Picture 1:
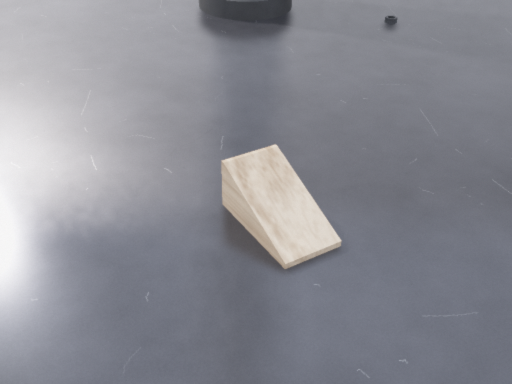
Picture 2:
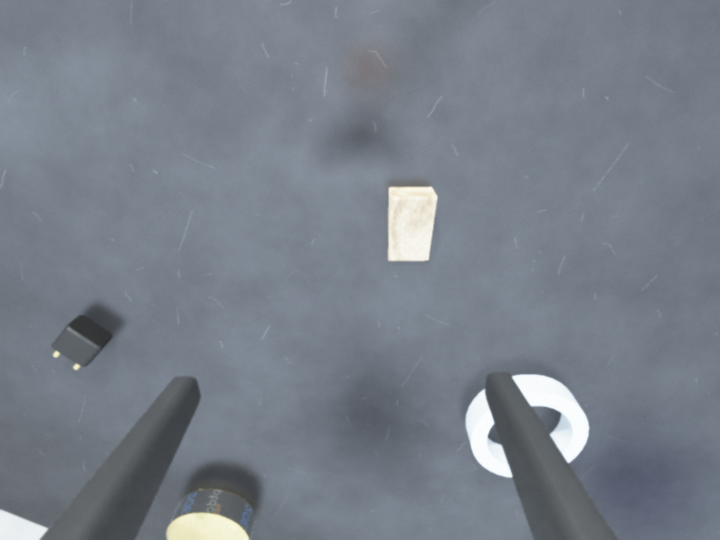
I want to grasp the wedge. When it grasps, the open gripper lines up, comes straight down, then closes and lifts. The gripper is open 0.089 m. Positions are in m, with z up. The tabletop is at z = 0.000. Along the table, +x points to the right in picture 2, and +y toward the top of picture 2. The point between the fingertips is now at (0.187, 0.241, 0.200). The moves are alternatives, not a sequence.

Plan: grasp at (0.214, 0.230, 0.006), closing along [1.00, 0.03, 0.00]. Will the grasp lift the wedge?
Yes

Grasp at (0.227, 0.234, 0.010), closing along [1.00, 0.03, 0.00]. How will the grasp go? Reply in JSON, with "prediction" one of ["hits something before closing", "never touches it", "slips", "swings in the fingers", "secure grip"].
{"prediction": "secure grip"}

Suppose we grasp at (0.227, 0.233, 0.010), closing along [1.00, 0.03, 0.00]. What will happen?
It's held firmly, and lifts cleanly.
